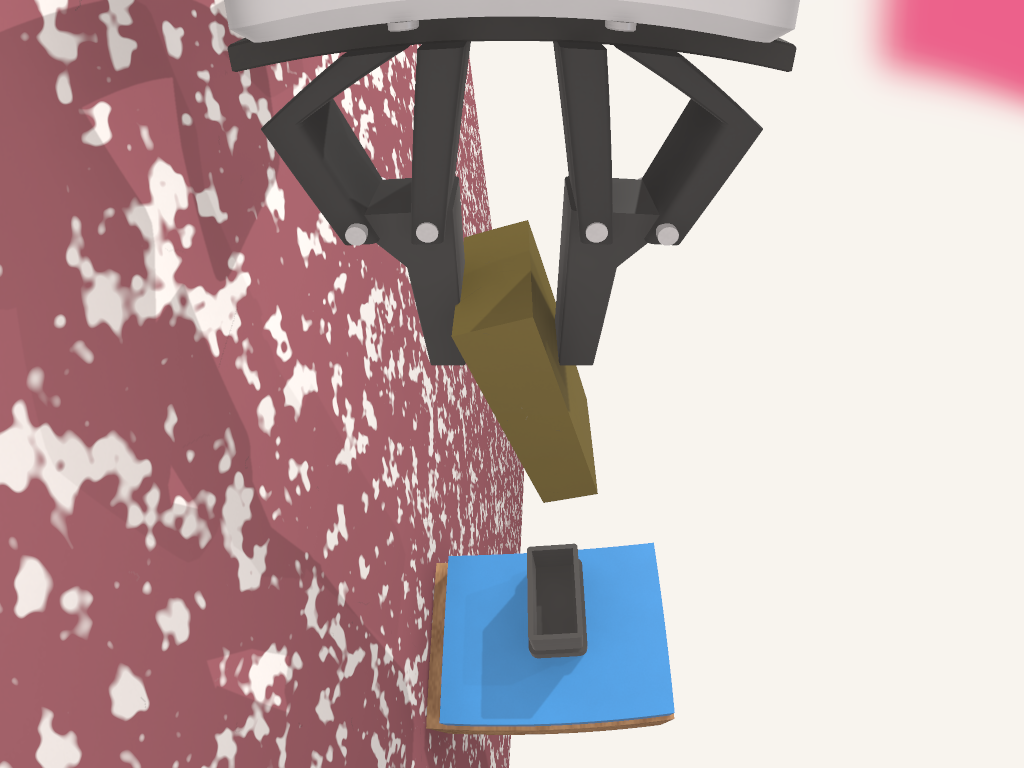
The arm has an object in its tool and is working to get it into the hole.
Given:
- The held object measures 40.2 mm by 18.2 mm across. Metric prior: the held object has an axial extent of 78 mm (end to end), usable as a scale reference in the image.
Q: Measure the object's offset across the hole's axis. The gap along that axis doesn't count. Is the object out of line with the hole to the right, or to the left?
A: right
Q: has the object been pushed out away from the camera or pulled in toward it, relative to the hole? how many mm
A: pushed out away from the camera, 25 mm
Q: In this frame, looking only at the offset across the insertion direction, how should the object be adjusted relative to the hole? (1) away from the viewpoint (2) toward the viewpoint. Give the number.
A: 2
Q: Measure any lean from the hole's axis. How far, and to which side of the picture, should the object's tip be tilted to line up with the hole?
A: 10.2° to the left
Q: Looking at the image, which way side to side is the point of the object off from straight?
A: Right
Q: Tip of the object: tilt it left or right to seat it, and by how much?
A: Left by 10.2°
